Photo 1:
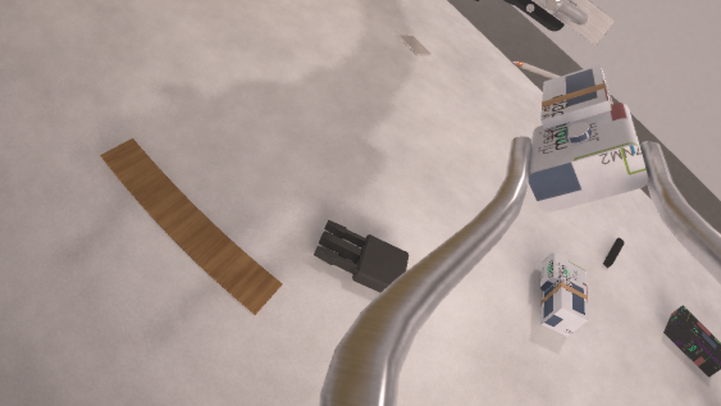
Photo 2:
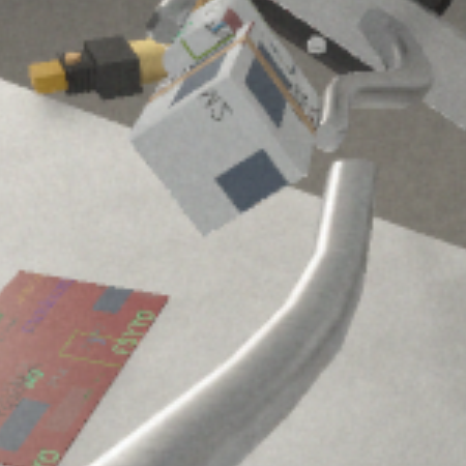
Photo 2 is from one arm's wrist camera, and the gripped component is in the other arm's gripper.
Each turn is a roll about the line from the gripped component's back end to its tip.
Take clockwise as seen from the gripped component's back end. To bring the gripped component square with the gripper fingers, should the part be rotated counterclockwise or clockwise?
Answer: Clockwise
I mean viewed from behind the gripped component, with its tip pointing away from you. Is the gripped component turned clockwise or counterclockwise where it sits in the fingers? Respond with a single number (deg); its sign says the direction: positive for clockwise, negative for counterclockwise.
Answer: -21.4
